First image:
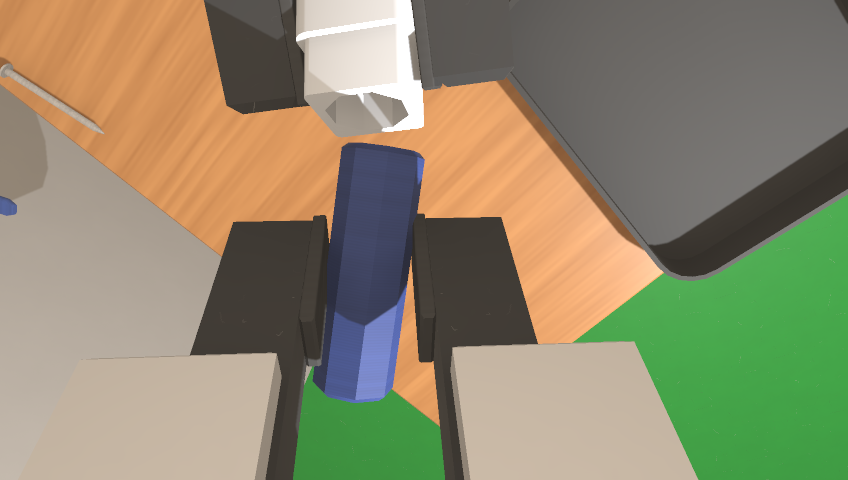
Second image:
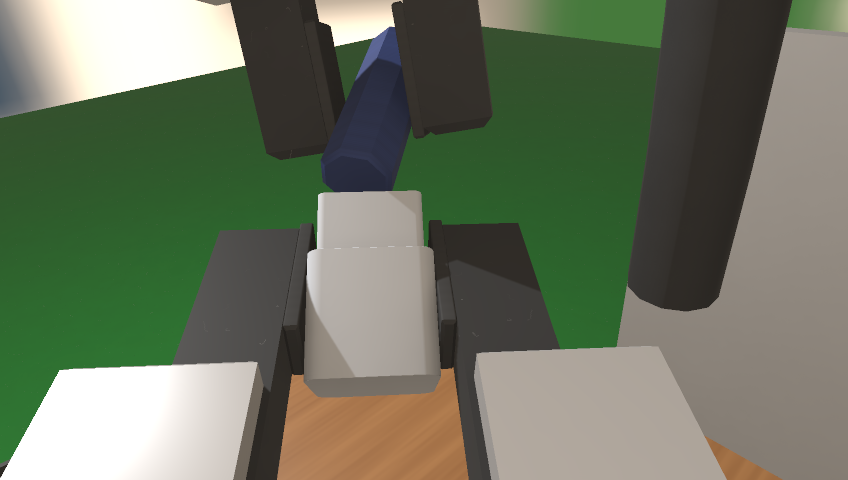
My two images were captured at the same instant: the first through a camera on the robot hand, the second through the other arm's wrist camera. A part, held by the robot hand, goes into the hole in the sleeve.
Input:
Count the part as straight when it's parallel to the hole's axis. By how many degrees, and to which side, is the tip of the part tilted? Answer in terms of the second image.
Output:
14.2° to the left
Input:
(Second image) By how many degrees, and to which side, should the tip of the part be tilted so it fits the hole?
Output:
14.2° to the right
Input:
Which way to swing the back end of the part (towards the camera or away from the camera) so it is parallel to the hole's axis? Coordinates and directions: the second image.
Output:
towards
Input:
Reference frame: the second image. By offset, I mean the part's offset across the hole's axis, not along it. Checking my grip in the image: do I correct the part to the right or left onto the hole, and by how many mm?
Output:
Right, 3.0 mm
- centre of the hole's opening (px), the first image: (367, 112)
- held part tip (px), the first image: (384, 147)
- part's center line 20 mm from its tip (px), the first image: (369, 259)
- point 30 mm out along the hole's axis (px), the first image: (370, 277)
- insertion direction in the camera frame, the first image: [-0.03, -0.97, 0.22]
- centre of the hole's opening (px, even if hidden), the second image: (371, 214)
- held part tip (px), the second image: (355, 181)
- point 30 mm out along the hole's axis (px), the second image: (369, 81)
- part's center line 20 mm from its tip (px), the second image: (378, 115)
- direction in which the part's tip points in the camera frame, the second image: [-0.18, 0.76, -0.62]
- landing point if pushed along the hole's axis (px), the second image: (355, 214)
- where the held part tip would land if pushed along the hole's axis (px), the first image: (383, 110)
